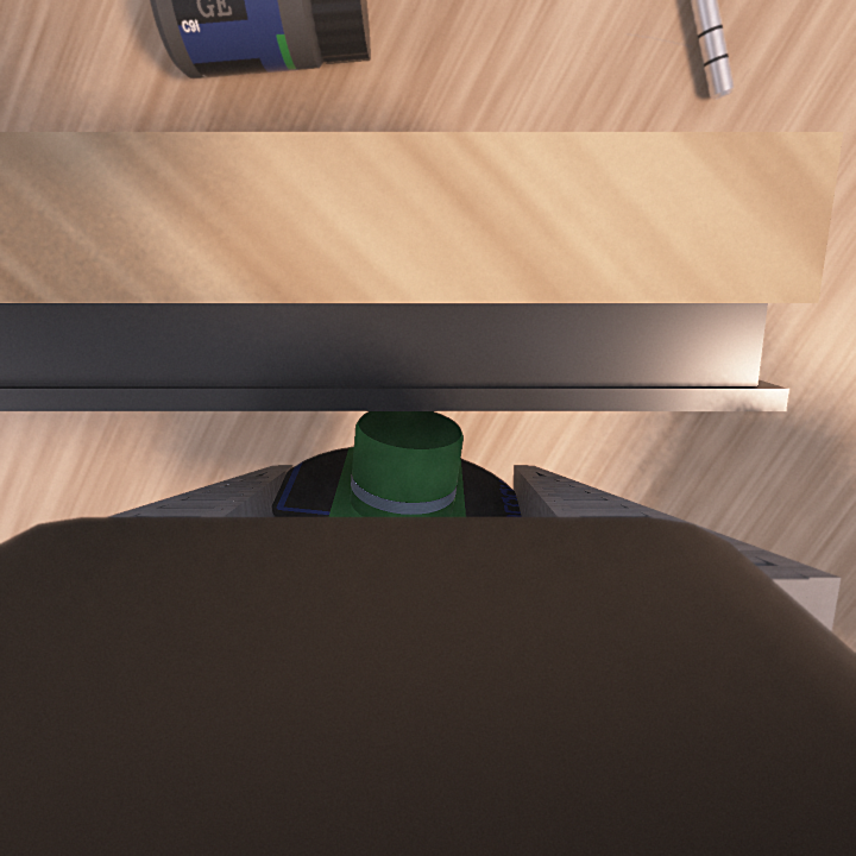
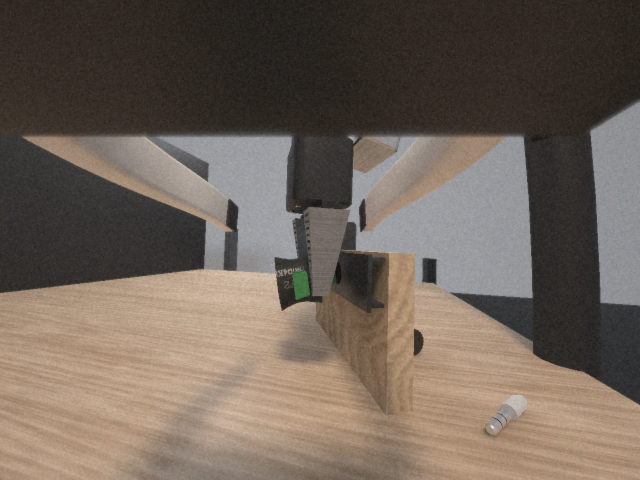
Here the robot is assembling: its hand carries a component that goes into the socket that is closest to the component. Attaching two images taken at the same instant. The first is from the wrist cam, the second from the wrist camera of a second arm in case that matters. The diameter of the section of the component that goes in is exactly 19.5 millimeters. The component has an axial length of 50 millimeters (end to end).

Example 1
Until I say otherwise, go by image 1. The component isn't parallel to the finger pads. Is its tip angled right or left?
Right
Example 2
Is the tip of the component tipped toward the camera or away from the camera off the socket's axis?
Toward
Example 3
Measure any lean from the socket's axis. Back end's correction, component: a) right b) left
a
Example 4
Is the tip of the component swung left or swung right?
It's swung right.
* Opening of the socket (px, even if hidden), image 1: (359, 387)
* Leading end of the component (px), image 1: (410, 426)
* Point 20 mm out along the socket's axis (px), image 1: (361, 494)
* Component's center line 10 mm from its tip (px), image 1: (404, 475)
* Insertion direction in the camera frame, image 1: [0.00, -0.97, -0.24]
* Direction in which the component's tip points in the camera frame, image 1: [0.11, -0.91, -0.40]
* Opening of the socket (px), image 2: (337, 272)
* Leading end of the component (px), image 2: (333, 274)
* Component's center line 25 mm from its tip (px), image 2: (306, 278)
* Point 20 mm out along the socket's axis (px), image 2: (317, 272)
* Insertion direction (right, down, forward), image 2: [0.97, 0.04, 0.25]
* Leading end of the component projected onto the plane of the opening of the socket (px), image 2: (340, 274)
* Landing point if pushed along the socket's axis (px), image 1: (410, 387)
